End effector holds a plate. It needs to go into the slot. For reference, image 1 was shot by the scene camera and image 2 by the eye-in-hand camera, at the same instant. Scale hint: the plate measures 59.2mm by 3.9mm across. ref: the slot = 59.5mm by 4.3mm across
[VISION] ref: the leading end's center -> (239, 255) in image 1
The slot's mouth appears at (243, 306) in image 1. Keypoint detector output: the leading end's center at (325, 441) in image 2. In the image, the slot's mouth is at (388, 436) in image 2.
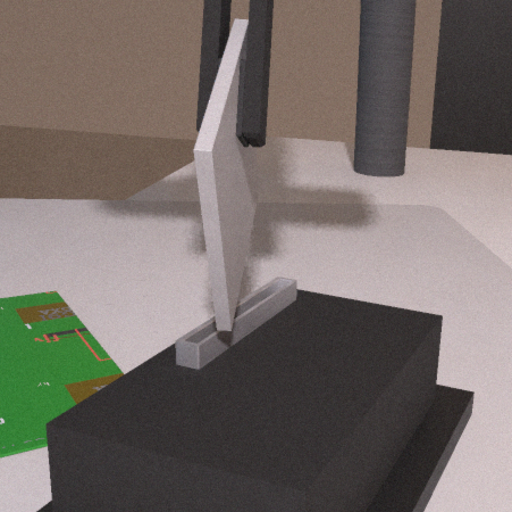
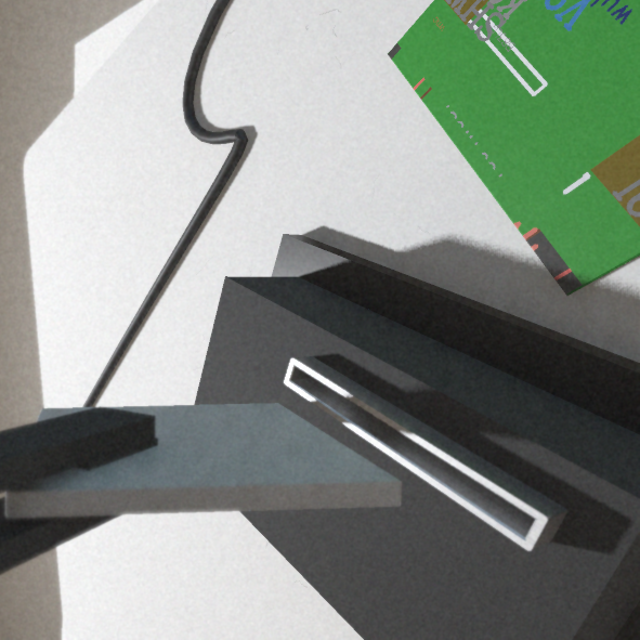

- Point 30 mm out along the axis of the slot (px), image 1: (244, 212)
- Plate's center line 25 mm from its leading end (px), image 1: (234, 190)
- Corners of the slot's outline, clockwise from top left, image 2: (294, 365), (534, 519), (524, 538), (289, 380)
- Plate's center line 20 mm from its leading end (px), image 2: (228, 444)
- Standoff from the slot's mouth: 17 mm
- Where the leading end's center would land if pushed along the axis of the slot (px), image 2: (379, 430)
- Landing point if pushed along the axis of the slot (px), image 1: (239, 309)

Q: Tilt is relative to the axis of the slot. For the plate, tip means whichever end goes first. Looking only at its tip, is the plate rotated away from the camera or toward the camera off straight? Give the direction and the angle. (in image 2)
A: Toward the camera, 25°

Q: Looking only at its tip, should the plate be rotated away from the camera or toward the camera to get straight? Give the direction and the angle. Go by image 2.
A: Away from the camera, 25°

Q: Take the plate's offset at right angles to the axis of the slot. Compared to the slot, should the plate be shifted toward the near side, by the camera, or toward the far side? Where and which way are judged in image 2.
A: Toward the near side, 2 mm.

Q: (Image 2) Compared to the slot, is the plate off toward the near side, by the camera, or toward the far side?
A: Toward the far side, 2 mm.

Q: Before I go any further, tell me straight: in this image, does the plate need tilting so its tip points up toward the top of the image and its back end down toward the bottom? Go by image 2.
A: Yes

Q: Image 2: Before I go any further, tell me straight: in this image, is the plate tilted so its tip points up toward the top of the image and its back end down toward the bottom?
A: No

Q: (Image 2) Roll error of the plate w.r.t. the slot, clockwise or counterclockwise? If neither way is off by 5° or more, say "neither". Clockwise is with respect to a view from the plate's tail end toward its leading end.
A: Counterclockwise

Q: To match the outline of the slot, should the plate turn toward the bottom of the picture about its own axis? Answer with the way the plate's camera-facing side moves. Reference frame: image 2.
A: Yes

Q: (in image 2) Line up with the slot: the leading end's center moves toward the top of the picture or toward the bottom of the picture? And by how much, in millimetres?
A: Down, 2 mm

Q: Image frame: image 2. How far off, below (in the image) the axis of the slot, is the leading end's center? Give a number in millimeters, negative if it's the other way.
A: -2

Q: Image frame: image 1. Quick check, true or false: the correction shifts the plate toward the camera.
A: False

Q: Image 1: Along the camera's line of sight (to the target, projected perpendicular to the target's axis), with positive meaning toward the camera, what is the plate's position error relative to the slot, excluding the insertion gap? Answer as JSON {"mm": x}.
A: {"mm": 2}
